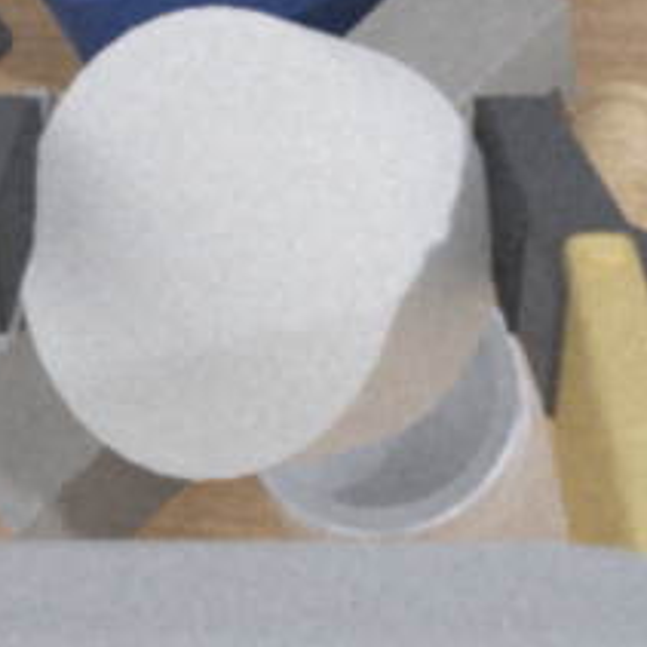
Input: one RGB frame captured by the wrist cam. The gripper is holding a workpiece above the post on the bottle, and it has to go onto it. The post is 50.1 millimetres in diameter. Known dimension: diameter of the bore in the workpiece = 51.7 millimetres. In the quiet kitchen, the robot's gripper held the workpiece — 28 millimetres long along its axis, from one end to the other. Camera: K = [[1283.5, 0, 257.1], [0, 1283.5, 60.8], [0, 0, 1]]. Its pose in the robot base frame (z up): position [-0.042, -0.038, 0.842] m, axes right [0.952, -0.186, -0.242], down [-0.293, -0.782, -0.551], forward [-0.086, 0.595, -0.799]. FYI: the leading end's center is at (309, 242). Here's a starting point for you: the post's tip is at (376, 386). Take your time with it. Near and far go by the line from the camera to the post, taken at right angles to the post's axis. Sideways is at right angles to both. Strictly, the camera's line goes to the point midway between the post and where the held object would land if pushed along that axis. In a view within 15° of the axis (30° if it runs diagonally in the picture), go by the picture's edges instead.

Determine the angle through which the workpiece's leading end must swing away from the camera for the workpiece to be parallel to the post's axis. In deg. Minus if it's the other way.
-14
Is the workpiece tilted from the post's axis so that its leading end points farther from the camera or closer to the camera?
farther
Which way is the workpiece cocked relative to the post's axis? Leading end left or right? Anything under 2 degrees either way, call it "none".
right
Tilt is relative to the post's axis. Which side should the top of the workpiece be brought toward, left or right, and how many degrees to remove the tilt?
Right, 26°
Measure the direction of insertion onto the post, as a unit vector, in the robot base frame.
[0.00, 0.00, -1.00]
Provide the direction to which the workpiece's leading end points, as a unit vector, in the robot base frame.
[0.39, 0.29, -0.87]
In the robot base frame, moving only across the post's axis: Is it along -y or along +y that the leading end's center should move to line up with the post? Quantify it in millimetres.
0 mm
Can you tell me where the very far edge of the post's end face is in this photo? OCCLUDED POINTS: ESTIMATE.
(322, 273)
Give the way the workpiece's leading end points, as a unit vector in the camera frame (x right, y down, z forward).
[0.53, 0.14, 0.83]
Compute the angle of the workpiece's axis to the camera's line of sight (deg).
30 degrees
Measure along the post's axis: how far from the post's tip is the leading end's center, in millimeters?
57 mm
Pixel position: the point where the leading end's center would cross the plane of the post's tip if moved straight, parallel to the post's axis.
(378, 386)
